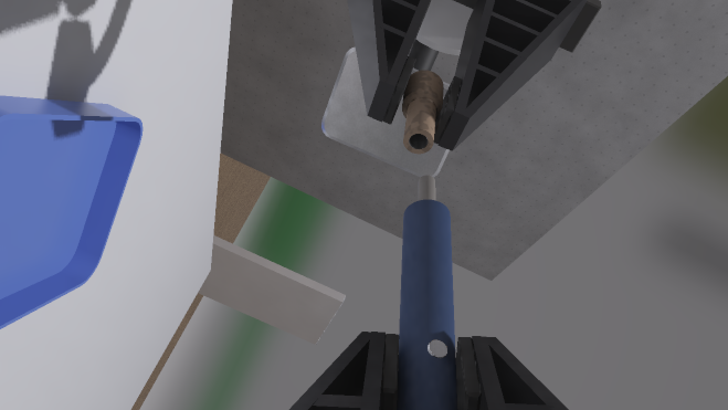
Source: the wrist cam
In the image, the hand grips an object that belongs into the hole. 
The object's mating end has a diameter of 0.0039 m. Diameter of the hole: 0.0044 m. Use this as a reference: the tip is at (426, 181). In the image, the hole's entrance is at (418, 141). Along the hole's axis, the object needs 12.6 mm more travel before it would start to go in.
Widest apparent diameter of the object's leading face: 17 px
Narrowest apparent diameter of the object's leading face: 13 px
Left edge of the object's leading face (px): (418, 181)
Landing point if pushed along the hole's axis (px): (429, 146)
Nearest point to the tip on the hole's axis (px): (414, 176)
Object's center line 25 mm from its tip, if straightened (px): (419, 264)
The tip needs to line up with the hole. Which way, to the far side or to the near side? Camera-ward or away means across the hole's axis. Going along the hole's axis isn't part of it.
Near side
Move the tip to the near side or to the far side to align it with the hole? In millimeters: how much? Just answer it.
1.2 mm to the near side
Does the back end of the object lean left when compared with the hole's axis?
No
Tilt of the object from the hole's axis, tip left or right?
Left
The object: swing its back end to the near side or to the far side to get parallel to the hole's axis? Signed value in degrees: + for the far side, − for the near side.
0
